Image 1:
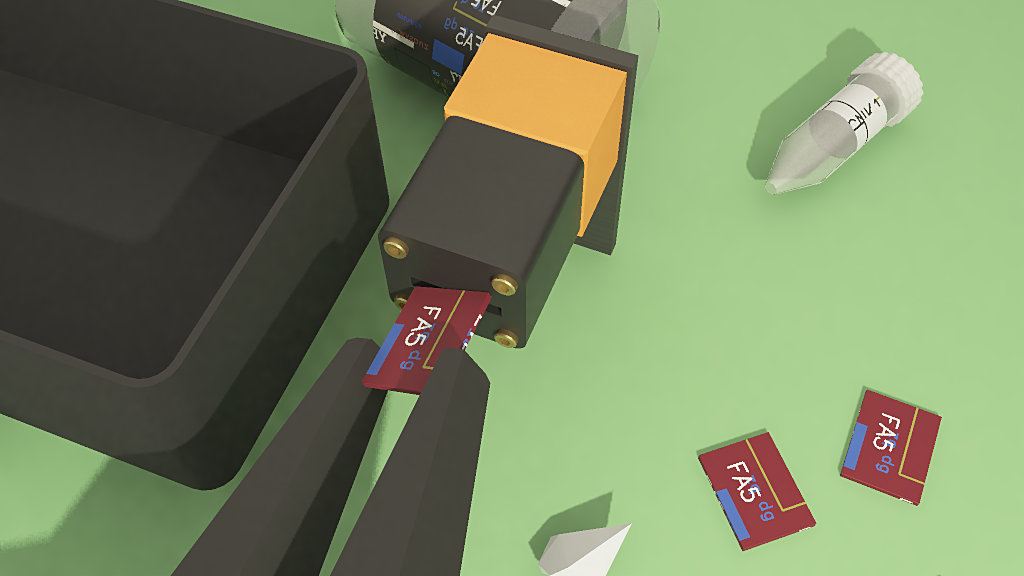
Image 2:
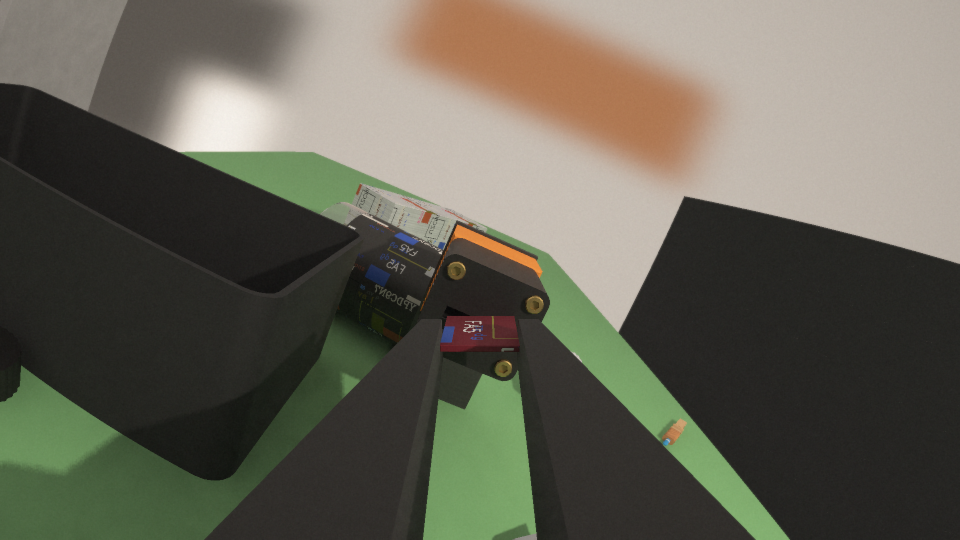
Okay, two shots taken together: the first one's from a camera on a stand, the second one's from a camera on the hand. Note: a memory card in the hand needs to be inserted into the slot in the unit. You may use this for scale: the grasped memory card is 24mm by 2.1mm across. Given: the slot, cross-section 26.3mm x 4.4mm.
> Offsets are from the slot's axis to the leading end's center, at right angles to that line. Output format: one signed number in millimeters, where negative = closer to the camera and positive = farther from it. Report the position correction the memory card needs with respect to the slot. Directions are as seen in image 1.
2.8
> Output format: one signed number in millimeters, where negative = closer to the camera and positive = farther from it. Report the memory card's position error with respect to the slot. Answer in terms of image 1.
-2.8
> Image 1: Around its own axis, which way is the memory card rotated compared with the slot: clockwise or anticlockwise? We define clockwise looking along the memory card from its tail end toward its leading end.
Anticlockwise
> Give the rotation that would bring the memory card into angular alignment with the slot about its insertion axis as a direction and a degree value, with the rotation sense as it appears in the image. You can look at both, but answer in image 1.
clockwise 24 deg
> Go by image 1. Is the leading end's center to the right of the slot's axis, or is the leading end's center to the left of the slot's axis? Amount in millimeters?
1.2 mm left
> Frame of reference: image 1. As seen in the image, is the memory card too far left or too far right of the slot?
Too far left
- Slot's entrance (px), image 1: (454, 297)
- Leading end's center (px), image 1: (453, 291)
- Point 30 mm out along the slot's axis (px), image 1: (406, 389)
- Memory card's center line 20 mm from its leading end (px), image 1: (420, 351)
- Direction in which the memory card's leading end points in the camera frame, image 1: [0.39, -0.77, 0.50]
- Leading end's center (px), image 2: (480, 318)
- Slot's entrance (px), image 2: (478, 326)
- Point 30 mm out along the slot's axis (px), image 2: (477, 355)
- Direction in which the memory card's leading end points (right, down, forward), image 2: [0.01, -0.19, 0.98]
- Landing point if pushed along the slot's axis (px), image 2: (480, 318)
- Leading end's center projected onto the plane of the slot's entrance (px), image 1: (453, 290)
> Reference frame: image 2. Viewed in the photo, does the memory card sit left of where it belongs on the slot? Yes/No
No
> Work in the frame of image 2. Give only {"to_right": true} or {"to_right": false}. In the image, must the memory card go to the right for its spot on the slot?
{"to_right": false}
